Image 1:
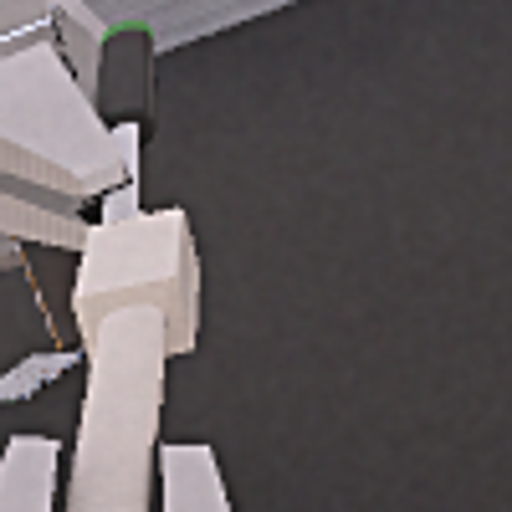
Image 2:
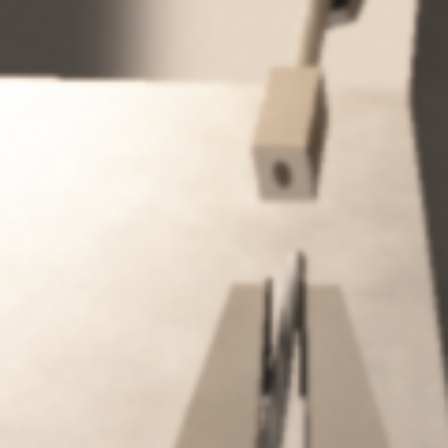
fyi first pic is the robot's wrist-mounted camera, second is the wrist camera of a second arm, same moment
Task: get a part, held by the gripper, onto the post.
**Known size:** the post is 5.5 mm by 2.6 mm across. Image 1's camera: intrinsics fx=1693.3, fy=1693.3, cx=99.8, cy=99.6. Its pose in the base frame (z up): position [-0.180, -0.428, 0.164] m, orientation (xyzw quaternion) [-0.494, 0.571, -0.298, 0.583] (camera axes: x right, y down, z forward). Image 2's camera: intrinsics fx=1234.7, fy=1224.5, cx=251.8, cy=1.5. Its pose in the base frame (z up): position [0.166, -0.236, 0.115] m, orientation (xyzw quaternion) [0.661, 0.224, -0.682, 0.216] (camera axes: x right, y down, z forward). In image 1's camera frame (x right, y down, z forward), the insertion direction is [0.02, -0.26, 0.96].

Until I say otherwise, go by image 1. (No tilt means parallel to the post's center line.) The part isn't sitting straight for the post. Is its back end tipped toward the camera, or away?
Away

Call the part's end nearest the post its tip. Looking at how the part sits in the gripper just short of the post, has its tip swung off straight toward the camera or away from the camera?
Its tip has swung 3.3° toward the camera.

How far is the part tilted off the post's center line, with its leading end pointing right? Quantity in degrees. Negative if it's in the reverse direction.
3.3

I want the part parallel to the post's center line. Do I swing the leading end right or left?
Left

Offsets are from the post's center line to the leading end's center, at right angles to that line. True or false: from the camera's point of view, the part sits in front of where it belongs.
True

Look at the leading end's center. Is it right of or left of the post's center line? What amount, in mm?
Right, 3.3 mm

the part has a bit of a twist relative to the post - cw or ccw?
cw

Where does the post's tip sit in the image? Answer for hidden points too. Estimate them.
(120, 226)

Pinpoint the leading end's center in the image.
(144, 250)

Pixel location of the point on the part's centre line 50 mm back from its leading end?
(115, 452)

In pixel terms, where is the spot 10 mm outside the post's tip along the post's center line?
(119, 251)

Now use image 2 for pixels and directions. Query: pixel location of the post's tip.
(297, 264)

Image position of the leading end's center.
(282, 174)

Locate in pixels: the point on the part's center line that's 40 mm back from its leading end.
(311, 34)

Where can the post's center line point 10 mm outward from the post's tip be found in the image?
(303, 219)

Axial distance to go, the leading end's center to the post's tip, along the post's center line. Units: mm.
27.4 mm

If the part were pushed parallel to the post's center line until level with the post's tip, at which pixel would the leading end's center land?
(262, 291)

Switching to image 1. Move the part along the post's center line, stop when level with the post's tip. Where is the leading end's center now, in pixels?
(144, 183)

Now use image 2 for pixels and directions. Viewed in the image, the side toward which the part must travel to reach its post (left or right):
Right

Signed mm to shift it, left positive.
-4.2 mm
